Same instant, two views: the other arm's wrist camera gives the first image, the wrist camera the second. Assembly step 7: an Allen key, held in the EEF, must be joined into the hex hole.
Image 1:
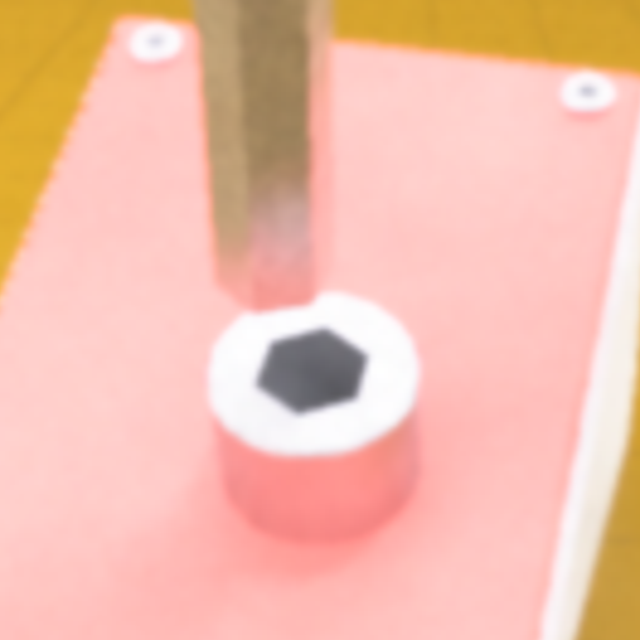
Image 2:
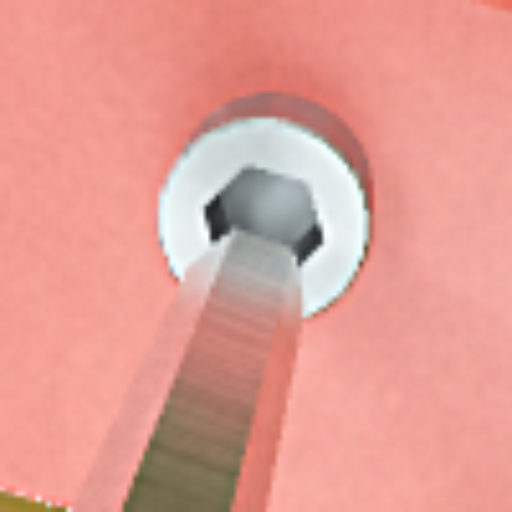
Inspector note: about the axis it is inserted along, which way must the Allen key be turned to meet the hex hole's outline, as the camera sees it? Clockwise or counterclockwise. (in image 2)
counterclockwise

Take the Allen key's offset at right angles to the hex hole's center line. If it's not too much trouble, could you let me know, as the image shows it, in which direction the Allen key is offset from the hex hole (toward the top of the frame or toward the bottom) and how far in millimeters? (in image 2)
Toward the bottom of the frame, 2.3 mm

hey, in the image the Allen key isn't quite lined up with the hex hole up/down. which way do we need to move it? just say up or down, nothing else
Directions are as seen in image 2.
up

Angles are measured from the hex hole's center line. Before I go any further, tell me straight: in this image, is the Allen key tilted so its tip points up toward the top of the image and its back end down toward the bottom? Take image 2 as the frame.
No

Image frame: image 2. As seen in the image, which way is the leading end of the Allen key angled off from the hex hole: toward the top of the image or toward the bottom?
bottom

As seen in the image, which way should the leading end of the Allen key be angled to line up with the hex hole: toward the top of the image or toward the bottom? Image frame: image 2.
top

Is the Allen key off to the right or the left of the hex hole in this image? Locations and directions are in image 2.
The left
